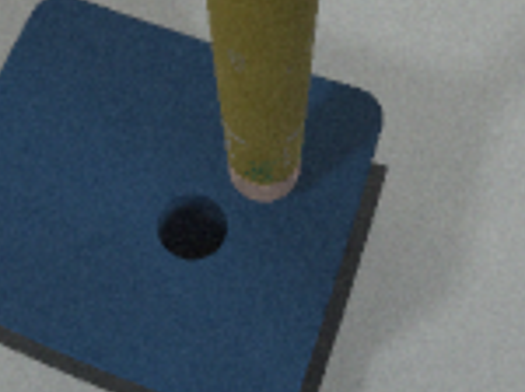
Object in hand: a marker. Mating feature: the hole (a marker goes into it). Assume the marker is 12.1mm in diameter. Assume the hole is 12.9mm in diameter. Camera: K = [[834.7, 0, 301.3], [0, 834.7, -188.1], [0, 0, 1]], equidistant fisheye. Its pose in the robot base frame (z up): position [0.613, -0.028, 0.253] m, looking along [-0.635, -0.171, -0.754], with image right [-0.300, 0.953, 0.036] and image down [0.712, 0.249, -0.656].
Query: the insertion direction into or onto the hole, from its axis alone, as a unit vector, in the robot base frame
[0.00, 0.00, -1.00]

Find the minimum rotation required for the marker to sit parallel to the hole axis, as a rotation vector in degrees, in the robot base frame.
[0, 0, 0]

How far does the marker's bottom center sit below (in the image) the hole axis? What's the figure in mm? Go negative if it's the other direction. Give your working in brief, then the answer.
Bottom at (264,170), hole at (191,226)
Gap along the axis ≈ 7.8 mm
Pushed straight in, it lands at (264,181)
Its miss has a component of 47.4 px toward the top of the picture
Scale that way ≈ 5.13 px/mm
Offset = 47.4 / 5.13 = 9.2 mm
=> -9.2

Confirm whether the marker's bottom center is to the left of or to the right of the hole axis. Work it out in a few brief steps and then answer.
Bottom at (264,170), hole at (191,226)
Gap along the axis ≈ 7.8 mm
Pushed straight in, it lands at (264,181)
Its miss has a component of 71.0 px to the right
Scale that way ≈ 5.48 px/mm
Offset = 71.0 / 5.48 = 13.0 mm
=> Right

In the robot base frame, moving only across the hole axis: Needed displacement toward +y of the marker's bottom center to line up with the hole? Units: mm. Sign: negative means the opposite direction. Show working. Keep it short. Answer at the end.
Move to the right ≈ -13.0 mm, along [-0.30, 0.95, 0.00]
Move toward the bottom of the picture ≈ 9.2 mm, along [0.95, 0.30, 0.00]
y: -13.0 × 0.95 + 9.2 × 0.3 = -9.6 mm
=> -9.6
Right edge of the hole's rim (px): (227,228)
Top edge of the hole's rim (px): (193,193)
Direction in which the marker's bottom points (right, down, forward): [-0.04, 0.66, 0.75]
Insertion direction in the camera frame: [-0.04, 0.66, 0.75]
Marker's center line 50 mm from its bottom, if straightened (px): (263,56)
